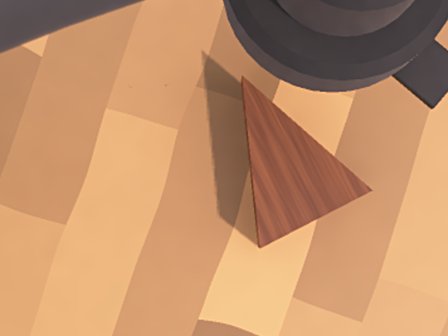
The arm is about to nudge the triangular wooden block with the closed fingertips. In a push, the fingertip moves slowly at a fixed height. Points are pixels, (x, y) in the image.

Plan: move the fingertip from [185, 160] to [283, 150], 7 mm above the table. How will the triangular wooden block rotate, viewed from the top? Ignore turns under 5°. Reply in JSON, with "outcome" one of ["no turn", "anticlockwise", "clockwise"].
{"outcome": "clockwise"}
